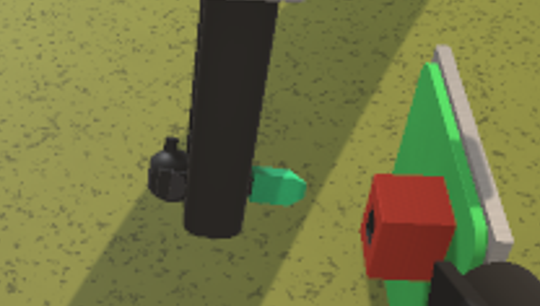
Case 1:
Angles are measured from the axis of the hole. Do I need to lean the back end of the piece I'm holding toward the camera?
No.

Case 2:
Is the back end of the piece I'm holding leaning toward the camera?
Yes.

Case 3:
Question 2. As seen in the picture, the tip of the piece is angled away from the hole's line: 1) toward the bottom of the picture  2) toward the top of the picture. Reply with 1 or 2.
1

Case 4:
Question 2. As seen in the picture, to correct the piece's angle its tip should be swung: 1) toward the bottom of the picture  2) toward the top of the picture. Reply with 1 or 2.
2

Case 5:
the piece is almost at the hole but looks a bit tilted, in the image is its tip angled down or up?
its tip is angled down.

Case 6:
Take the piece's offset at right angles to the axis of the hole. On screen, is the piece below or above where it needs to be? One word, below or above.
above

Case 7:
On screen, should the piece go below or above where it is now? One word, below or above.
below
